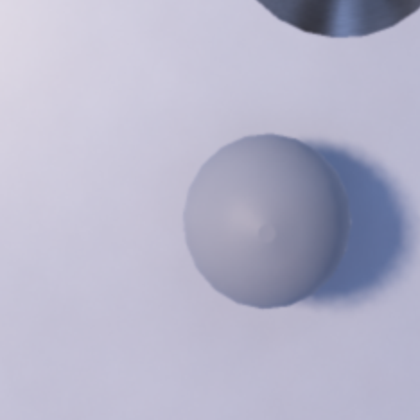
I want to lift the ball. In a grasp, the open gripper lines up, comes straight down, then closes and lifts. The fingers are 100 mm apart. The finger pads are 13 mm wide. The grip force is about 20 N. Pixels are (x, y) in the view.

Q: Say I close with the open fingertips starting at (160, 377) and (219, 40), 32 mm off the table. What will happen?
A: A finger catches its edge, and pushes it aside.
